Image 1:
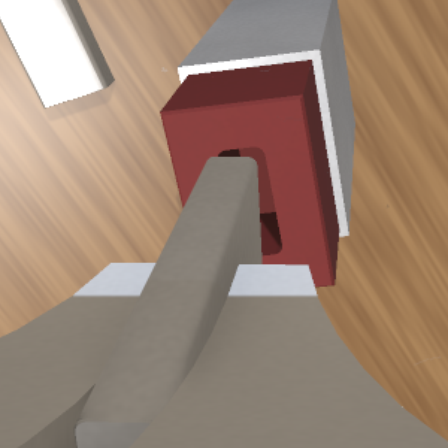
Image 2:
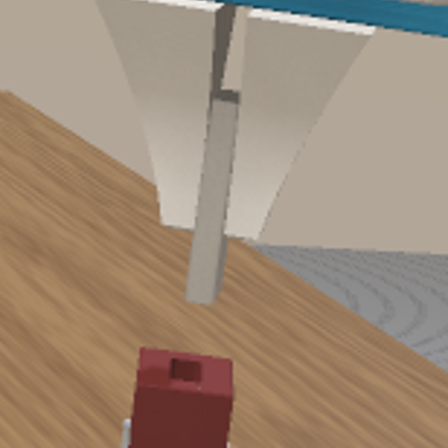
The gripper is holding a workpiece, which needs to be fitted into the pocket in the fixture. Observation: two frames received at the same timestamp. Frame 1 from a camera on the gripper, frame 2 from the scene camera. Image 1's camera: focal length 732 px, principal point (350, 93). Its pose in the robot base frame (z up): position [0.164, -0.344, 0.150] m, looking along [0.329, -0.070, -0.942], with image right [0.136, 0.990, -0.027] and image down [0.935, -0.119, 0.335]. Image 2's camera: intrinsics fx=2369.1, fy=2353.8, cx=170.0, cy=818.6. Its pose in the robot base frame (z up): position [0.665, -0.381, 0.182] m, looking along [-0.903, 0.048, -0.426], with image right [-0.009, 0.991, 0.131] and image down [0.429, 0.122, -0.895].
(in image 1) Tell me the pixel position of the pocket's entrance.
(250, 203)
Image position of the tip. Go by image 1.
(235, 218)
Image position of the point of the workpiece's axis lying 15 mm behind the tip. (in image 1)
(207, 298)
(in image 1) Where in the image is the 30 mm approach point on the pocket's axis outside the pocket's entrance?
(201, 354)
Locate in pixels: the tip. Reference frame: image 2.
(203, 295)
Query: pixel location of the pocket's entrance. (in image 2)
(186, 370)
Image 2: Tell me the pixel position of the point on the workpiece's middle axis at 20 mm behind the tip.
(217, 192)
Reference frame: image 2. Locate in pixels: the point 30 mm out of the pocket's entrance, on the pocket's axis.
(207, 217)
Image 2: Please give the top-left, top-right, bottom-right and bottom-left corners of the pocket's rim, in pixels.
(170, 357), (202, 362), (202, 383), (169, 378)
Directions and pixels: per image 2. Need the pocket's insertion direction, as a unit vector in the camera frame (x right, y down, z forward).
[-0.13, 0.90, 0.43]
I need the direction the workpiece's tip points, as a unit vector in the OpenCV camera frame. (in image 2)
[-0.13, 0.90, 0.43]
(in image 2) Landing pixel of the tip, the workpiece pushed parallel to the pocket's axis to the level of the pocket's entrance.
(193, 364)
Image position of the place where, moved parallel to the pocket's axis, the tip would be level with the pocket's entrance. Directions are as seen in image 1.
(253, 166)
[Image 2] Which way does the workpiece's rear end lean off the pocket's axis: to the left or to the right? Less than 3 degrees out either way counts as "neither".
neither
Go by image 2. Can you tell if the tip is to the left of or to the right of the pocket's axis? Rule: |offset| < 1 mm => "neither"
right
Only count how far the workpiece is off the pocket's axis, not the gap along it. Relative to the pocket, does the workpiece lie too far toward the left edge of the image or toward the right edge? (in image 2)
It lies too far toward the right edge.
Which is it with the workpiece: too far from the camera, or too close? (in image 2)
Too far from the camera, 5.4 mm.
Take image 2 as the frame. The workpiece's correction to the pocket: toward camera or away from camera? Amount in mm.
Toward camera, 5.4 mm.
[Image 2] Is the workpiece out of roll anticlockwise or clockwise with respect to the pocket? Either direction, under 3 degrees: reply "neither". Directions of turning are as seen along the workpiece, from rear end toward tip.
clockwise
